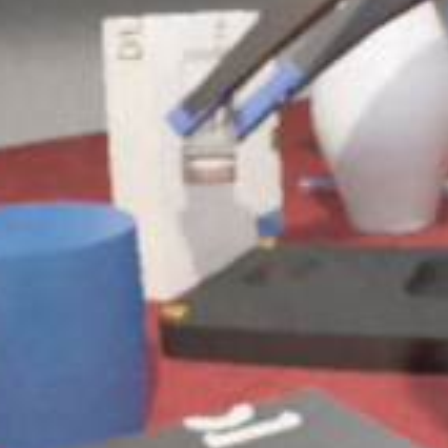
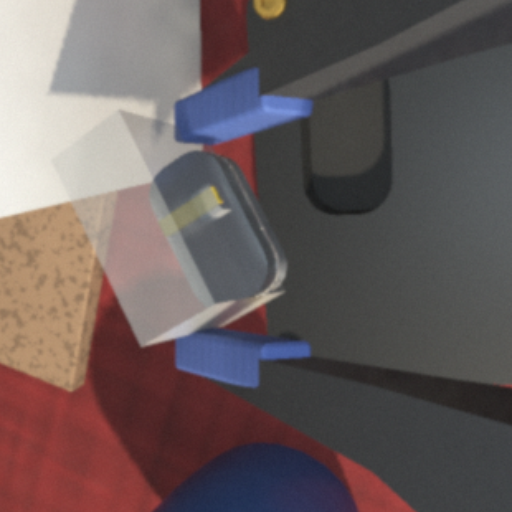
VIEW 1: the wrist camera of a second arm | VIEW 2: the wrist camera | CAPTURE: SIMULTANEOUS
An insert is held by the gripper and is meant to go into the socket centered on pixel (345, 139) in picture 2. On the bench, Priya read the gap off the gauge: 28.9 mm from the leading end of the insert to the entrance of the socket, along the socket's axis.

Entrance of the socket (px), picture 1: [280, 271]
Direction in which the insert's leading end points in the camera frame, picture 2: [0.44, -0.11, 0.89]

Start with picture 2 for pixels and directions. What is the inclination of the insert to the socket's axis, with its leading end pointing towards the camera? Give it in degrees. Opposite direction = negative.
0

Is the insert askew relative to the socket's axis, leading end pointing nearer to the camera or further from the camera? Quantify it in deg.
0 degrees
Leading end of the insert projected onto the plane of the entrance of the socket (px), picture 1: [216, 282]
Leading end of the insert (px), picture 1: [208, 183]

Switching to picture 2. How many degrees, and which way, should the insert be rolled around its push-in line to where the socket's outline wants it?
28° clockwise.

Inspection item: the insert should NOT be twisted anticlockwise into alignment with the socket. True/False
True

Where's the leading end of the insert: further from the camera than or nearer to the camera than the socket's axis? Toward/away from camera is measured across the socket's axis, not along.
Further
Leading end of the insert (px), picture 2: [231, 230]

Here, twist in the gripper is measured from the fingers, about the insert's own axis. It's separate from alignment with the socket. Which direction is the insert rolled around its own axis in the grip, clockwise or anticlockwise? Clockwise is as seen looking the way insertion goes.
Anticlockwise
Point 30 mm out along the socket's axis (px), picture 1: [274, 171]
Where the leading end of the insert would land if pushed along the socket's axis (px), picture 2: [278, 209]

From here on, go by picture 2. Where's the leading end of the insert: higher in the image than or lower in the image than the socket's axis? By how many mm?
Lower, 9 mm
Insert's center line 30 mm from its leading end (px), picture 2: [151, 229]
